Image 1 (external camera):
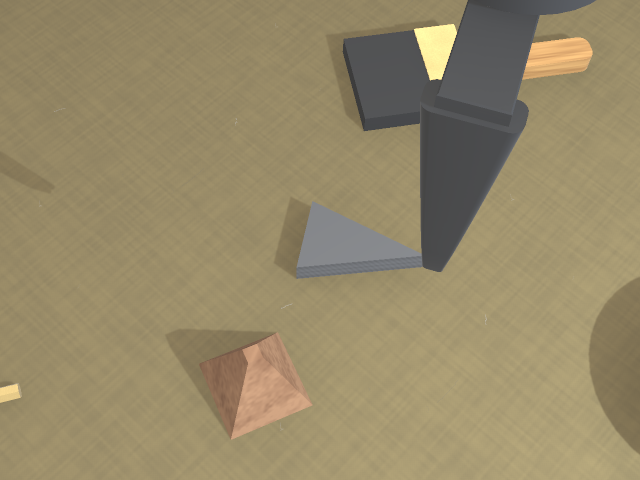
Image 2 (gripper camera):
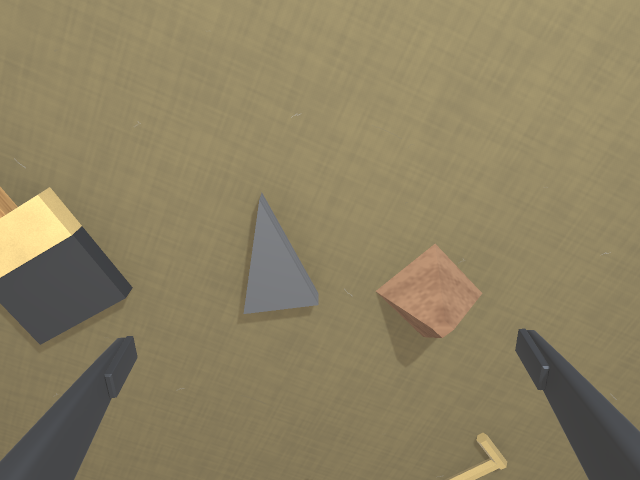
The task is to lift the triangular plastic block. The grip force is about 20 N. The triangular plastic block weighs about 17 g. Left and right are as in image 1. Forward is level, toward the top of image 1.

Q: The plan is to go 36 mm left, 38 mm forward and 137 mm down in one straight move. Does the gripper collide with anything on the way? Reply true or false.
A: false
